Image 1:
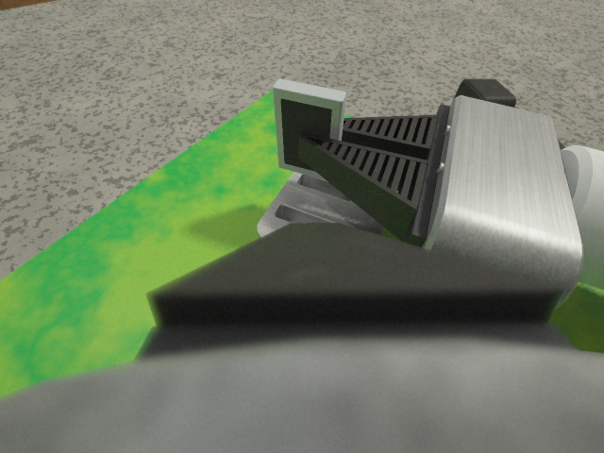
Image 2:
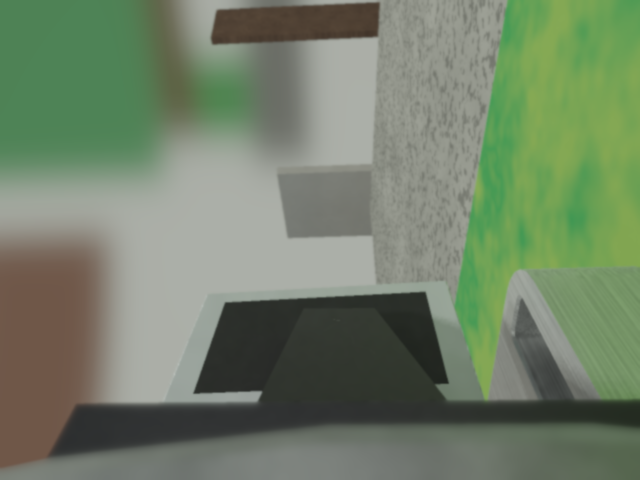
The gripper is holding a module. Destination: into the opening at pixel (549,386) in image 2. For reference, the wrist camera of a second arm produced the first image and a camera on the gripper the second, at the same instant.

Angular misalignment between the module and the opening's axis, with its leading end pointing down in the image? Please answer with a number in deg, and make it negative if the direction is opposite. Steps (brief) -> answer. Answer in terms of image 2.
Leading end at [462, 350]
50 mm back along its center line: [207, 361]
If it were straight, that would be at [203, 355]
The difference has a component of 5.2 px down in the image
At about 5.2 px/mm, that's 5.2 / 5.2 = 1.0 mm
Its tail end leans asin(1.0 / 50) = 1° that way, so its leading end points up in the image
Final answer: -1

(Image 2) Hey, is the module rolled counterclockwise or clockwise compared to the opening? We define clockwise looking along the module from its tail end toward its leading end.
Counterclockwise

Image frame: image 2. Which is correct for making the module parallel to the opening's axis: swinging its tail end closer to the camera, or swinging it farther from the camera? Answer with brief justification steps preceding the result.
Leading end at [462, 350]
50 mm back along its center line: [207, 361]
If it were straight, that would be at [203, 355]
The difference has a component of 3.1 px farther from the camera
At about 1.31 px/mm, that's 3.1 / 1.31 = 2.4 mm
Its tail end leans asin(2.4 / 50) = 3° that way, so its leading end points closer to the camera
Final answer: Closer

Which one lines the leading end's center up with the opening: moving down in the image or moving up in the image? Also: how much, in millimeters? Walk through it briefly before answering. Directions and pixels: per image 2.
Leading end at [462, 350], opening at [549, 386]
Gap along the axis ≈ 11.6 mm
Pushed straight in, it lands at [523, 348]
Its miss has a component of 38.5 px up in the image
Scale that way ≈ 5.77 px/mm
Offset = 38.5 / 5.77 = 6.7 mm
Final answer: 6.7 mm down

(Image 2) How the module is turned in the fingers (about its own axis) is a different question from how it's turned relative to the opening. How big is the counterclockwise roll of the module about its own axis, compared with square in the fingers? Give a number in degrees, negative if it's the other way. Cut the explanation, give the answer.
+1

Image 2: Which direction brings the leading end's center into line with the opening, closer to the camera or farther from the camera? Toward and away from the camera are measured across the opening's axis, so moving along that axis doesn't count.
Closer
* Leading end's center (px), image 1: [307, 170]
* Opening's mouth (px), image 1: [325, 186]
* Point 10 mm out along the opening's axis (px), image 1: [327, 175]
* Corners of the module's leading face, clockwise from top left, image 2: [445, 278], [486, 404], [483, 445], [444, 312]
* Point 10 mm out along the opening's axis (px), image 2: [488, 387]
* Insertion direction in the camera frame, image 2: [1.00, -0.03, -0.04]
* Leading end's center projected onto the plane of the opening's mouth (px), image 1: [306, 183]
